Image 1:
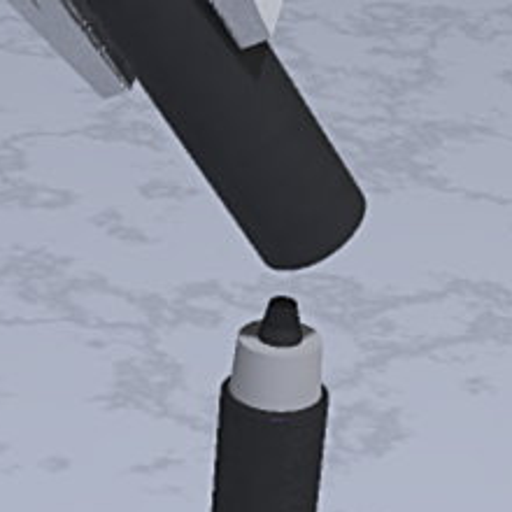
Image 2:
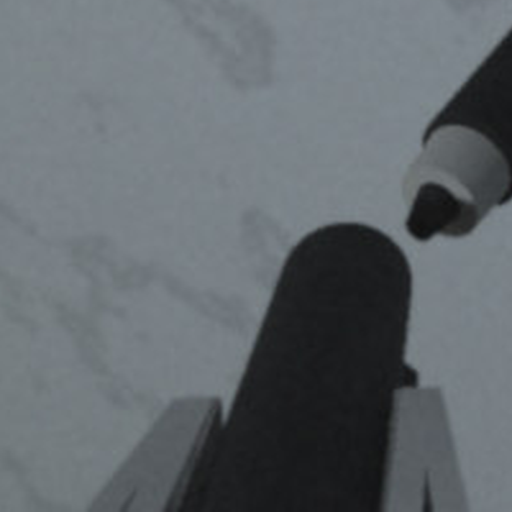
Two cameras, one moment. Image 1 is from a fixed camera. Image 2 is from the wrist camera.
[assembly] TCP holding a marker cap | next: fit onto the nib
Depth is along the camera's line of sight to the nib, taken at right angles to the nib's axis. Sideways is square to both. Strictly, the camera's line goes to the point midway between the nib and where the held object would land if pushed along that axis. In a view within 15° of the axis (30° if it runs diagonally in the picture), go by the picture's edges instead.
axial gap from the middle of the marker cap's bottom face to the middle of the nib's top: 11.3 mm
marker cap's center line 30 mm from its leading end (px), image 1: [199, 55]

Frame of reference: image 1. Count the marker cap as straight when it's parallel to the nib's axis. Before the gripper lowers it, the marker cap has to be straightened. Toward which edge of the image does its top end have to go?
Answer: Right

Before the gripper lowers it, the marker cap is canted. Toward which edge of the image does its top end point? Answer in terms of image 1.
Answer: Left
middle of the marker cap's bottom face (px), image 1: [313, 229]
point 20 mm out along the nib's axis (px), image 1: [296, 163]
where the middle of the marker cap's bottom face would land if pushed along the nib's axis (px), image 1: [306, 306]
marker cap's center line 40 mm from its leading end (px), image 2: [296, 496]
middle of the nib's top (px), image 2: [418, 229]
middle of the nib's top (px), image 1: [283, 301]

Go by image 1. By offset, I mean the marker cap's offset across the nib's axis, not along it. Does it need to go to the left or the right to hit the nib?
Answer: left

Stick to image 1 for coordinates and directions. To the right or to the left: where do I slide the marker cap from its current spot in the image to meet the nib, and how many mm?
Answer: To the left, 3.2 mm
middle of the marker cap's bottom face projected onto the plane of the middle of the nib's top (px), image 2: [396, 222]

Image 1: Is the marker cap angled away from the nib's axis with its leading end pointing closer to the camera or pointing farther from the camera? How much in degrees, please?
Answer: farther, 15°

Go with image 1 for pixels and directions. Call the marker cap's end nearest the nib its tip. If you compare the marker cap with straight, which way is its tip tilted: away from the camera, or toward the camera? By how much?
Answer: Away from the camera, 15 degrees

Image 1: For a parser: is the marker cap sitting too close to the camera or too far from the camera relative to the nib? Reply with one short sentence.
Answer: It is too close to the camera.

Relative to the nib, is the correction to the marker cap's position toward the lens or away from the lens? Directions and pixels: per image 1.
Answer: Away from the lens
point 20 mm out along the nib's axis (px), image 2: [327, 346]
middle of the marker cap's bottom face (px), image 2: [346, 284]
